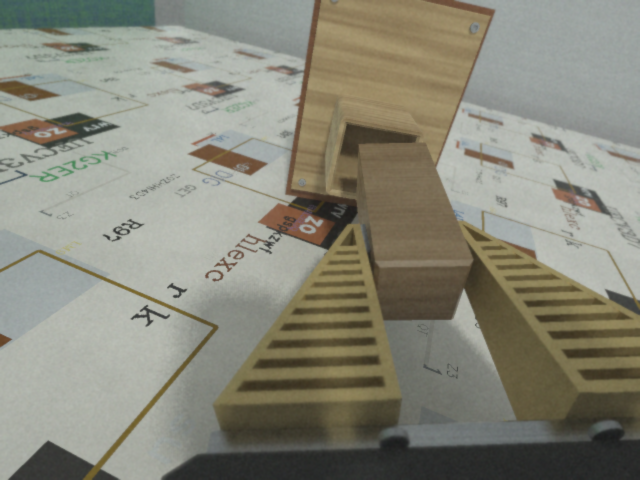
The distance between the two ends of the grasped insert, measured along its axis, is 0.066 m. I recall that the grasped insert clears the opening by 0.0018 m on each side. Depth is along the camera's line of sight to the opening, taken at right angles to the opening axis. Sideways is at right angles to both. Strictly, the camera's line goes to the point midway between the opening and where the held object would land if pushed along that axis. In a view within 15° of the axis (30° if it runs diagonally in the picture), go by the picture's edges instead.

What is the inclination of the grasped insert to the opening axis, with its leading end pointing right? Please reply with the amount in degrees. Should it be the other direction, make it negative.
3
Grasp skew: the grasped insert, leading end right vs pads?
yes
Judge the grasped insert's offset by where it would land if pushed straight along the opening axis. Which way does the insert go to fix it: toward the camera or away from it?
Toward the camera, 2.1 mm.
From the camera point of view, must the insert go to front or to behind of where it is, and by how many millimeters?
To front, 2.1 mm
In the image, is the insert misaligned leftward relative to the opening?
No
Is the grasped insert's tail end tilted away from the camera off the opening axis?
yes
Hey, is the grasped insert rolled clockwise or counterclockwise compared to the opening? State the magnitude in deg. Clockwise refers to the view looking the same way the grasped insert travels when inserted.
12 degrees counterclockwise
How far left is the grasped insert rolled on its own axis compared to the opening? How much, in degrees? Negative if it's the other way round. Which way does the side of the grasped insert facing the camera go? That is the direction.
12
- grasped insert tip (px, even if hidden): (388, 170)
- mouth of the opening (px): (373, 165)
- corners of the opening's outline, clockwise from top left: (346, 124), (417, 137), (396, 201), (332, 190)
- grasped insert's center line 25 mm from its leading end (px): (397, 207)
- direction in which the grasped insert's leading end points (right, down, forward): [0.00, -0.67, 0.74]
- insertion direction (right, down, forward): [0.00, -0.55, 0.84]
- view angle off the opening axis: 24 degrees
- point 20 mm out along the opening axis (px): (379, 185)
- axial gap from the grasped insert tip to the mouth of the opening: 5.5 mm
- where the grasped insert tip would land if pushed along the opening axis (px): (386, 165)
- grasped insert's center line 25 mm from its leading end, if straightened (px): (398, 198)
